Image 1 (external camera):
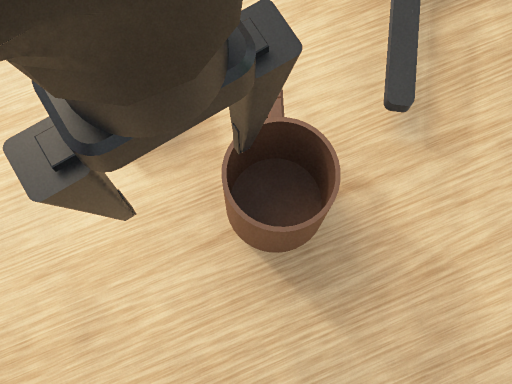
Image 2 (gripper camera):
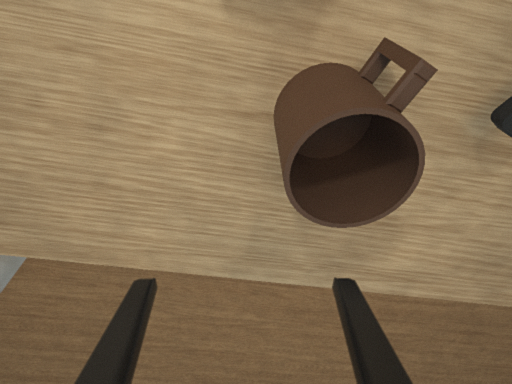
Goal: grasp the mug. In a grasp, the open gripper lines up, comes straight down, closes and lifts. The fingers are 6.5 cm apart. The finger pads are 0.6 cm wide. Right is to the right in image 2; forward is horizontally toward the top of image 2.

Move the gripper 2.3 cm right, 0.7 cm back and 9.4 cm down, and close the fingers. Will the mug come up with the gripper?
Yes.

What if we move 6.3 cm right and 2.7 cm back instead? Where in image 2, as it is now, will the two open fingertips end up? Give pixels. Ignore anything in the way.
(319, 322) and (473, 321)

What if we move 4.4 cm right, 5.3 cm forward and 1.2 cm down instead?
(278, 134) and (485, 136)

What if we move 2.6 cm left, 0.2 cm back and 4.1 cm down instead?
(122, 217) and (260, 217)
